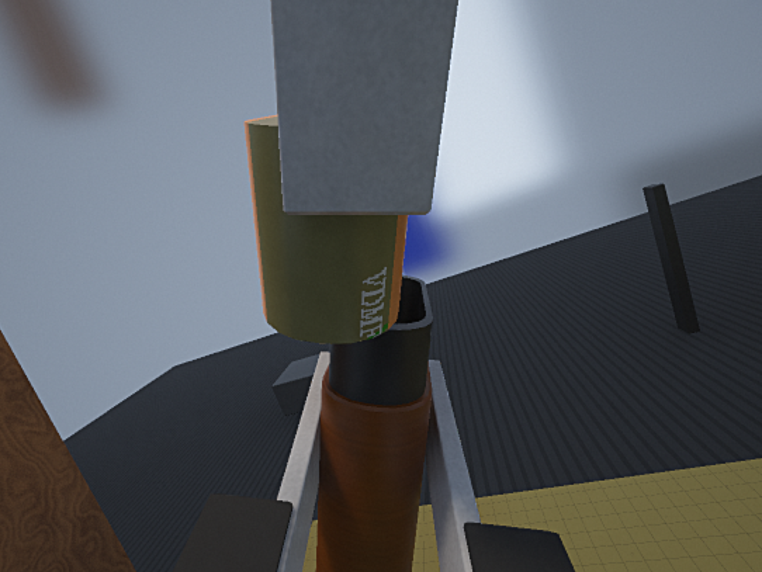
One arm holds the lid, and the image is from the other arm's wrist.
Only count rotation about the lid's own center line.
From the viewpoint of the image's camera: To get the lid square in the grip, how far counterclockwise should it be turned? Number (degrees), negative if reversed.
7.1
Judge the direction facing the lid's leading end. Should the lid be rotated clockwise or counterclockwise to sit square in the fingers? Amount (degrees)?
Clockwise, 7.1°
